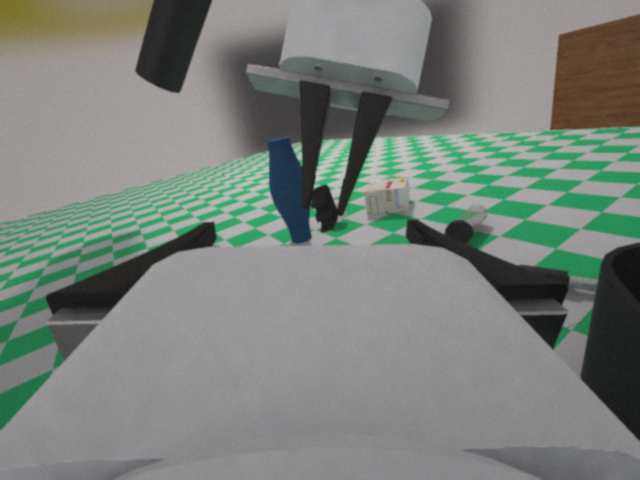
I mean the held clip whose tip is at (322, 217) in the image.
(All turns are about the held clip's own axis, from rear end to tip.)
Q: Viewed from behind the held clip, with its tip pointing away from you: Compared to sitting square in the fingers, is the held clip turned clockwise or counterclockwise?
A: clockwise
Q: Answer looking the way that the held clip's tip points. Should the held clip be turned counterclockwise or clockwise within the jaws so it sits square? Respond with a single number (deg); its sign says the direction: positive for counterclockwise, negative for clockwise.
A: 31.2
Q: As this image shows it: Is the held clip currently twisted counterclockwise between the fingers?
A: yes
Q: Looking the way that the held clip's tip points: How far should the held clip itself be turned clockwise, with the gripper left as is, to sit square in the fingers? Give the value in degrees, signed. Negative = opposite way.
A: -31.2
